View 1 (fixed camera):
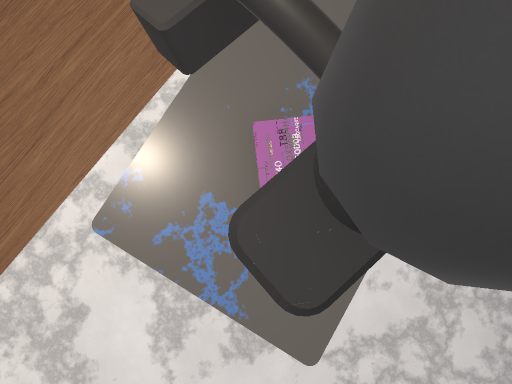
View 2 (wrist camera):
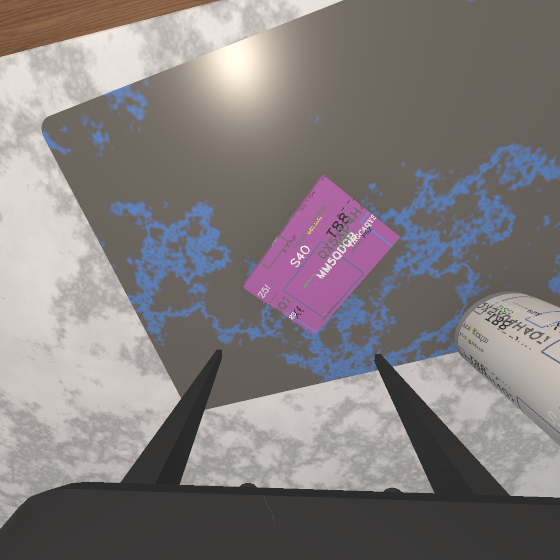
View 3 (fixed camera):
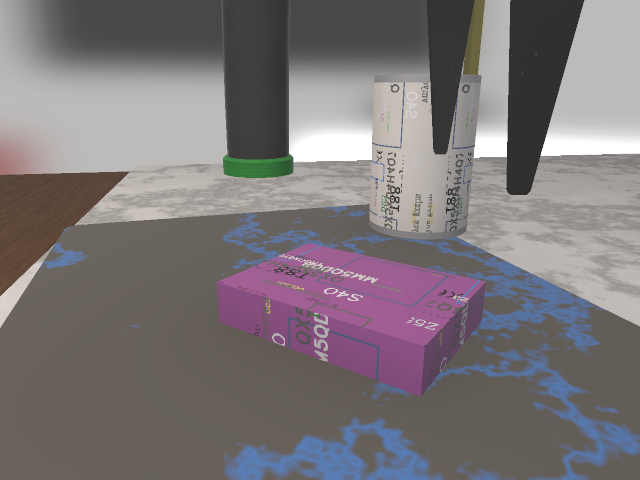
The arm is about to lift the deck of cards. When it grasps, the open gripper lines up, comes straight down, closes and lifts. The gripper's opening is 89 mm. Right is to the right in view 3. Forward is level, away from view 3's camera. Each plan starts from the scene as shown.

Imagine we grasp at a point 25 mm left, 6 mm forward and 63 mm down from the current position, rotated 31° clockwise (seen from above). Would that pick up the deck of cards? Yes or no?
Yes

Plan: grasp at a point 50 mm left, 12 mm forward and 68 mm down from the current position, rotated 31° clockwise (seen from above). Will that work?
Yes

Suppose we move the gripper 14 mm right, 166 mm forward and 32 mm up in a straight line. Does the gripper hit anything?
Yes

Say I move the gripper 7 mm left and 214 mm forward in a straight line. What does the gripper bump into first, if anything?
The can

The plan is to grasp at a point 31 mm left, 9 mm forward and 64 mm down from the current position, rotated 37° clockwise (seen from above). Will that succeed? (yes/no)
yes

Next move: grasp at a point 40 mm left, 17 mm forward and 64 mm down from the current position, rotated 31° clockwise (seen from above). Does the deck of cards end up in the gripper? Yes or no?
Yes
